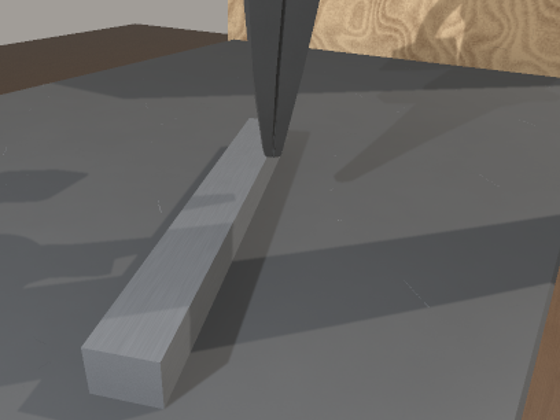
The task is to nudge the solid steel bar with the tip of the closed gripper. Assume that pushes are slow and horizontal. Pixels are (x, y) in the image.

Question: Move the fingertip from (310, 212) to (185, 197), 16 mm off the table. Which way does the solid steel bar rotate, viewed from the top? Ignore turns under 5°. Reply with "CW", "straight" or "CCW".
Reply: CW
